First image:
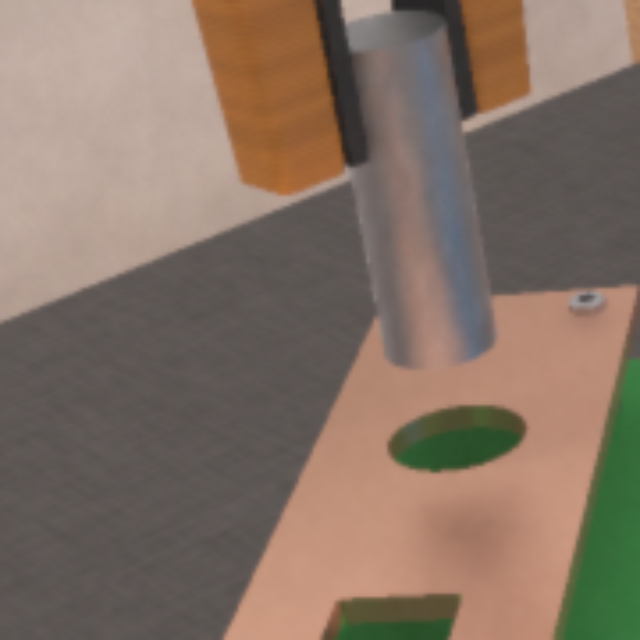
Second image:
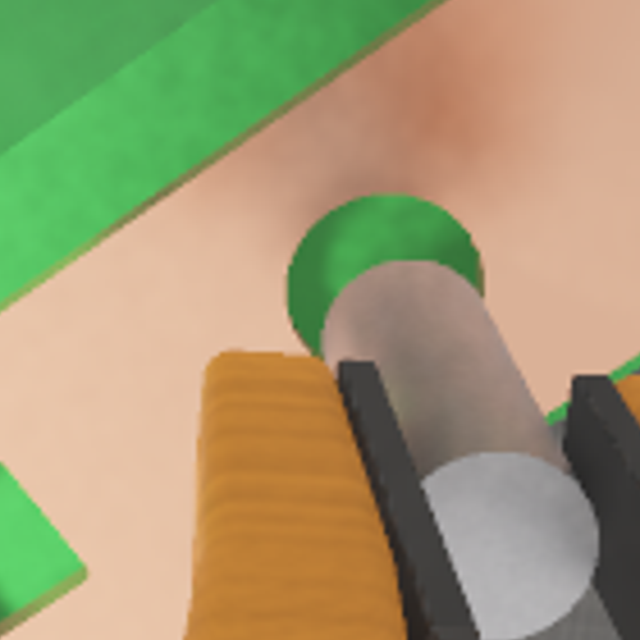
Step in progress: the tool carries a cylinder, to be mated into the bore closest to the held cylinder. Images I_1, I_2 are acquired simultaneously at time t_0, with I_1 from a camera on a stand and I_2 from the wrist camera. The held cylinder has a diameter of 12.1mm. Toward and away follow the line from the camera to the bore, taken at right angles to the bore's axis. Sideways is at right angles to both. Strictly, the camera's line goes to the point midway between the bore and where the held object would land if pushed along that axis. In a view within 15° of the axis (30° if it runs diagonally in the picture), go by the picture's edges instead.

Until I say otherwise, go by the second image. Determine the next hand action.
It's lined up and straight, so guide it straight in.
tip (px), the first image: (440, 344)
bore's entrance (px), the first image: (457, 437)
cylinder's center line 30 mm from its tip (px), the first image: (393, 76)
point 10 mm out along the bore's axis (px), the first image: (442, 353)
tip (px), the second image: (406, 339)
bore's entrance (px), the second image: (384, 289)
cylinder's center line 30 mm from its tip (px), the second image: (479, 513)
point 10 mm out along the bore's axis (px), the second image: (404, 334)
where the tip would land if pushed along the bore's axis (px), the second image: (384, 288)
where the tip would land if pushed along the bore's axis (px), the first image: (457, 437)
